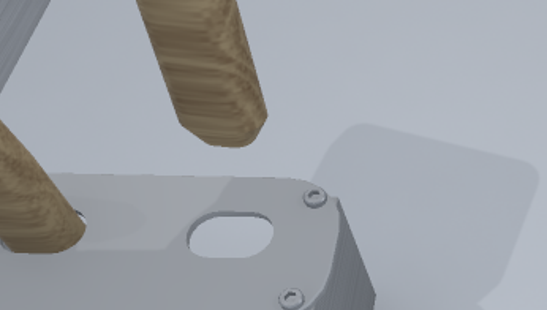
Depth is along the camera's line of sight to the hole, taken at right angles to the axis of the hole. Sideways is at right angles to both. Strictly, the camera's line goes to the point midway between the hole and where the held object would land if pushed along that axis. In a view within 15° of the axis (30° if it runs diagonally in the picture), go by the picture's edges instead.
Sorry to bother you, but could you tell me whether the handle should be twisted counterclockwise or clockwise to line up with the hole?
Counterclockwise
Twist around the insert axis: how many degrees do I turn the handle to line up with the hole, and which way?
7°, counterclockwise
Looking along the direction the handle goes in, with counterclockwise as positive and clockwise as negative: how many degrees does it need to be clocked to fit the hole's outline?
7°
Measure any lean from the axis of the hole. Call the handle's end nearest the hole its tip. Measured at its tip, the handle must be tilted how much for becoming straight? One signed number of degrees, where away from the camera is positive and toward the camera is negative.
+12°
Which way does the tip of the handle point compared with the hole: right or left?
Left
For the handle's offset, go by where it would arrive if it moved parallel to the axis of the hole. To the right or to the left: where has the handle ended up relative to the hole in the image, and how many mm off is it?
To the right, 8 mm
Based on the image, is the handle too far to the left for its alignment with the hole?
No
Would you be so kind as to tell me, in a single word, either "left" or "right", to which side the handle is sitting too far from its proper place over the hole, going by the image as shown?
right
